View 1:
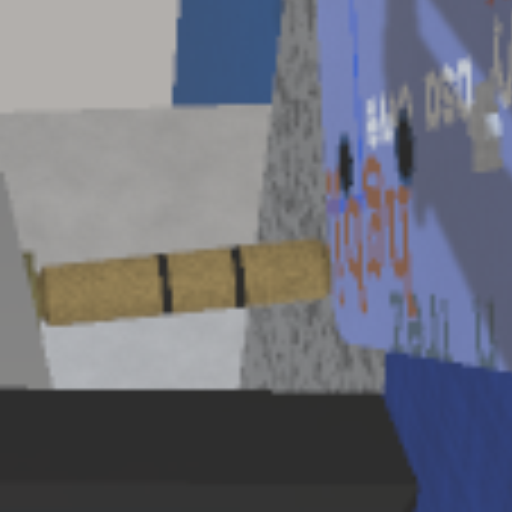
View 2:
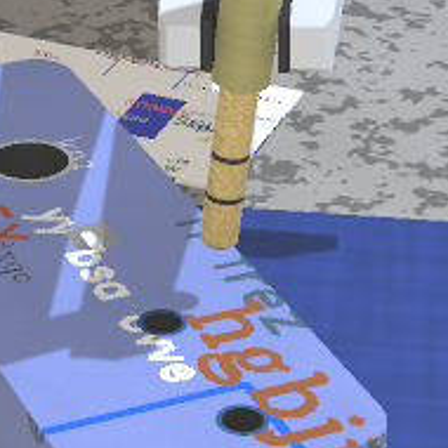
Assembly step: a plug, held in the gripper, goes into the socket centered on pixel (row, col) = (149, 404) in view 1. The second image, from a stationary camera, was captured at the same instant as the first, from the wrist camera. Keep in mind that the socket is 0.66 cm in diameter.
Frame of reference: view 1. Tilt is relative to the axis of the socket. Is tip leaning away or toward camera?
toward

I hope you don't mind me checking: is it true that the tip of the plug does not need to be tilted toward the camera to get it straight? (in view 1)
Yes

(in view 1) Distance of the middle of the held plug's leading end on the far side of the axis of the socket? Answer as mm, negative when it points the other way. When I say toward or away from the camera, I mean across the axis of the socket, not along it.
-6

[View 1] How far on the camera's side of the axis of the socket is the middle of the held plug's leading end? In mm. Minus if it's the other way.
6

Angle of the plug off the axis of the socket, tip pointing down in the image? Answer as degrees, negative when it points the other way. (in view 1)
-4

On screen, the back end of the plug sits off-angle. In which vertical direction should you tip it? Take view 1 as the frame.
Up

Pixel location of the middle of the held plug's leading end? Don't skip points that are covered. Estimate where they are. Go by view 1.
[328, 267]

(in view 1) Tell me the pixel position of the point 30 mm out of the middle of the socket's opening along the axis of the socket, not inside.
[121, 158]

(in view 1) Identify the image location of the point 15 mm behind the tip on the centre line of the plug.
[183, 282]

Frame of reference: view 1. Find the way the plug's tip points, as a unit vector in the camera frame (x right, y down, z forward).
[0.99, -0.11, -0.04]

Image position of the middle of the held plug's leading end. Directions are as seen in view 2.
[218, 243]

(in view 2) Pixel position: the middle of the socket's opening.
[162, 322]

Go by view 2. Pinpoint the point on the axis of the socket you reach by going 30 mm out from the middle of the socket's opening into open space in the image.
[166, 160]

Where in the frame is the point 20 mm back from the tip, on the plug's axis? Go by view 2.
[232, 135]

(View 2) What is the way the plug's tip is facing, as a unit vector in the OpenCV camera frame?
[-0.10, 0.79, 0.60]

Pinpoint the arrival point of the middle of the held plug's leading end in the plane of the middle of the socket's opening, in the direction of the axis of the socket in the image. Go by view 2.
[215, 292]

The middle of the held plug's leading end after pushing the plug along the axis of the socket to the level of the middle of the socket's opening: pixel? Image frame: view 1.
[423, 264]

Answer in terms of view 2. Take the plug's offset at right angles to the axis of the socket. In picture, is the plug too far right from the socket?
Yes
